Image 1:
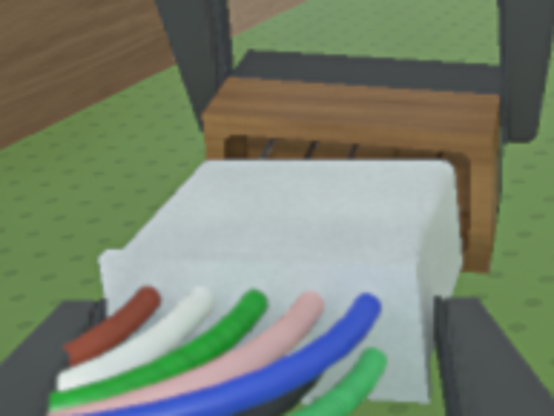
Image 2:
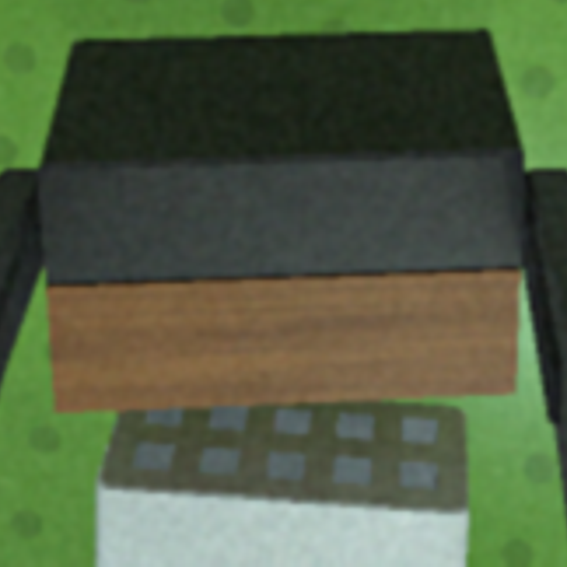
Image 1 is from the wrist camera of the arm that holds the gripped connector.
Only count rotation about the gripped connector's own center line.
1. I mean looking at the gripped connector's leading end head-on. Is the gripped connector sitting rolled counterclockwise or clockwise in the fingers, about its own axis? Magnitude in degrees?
5° clockwise
